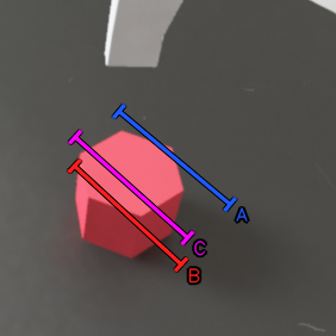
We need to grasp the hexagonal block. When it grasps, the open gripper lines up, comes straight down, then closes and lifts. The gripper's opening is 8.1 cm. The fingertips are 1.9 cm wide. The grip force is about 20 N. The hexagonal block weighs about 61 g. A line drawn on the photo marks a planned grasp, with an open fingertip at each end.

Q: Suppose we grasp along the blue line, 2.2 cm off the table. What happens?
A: A finger catches its edge, and pushes it aside.
